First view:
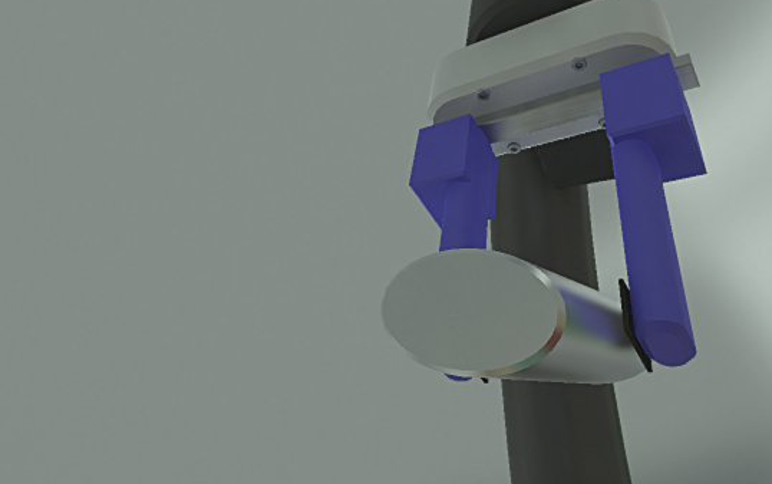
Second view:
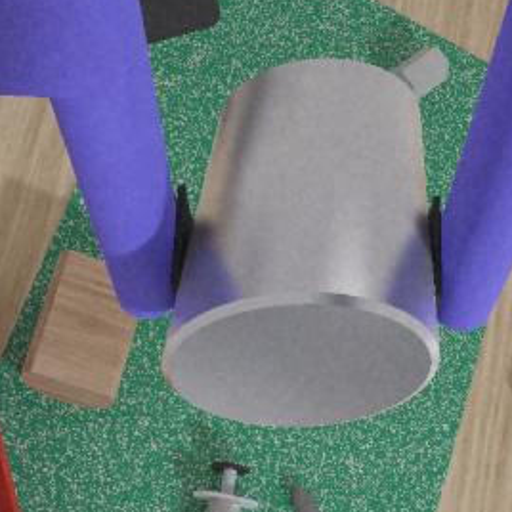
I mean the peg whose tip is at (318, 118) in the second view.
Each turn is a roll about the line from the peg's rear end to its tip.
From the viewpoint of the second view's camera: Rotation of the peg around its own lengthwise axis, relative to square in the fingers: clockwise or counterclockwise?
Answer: counterclockwise
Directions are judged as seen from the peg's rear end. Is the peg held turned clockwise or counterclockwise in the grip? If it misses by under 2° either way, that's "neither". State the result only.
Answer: counterclockwise
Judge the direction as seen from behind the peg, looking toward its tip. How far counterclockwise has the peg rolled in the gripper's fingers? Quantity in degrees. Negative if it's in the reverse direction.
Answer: +9
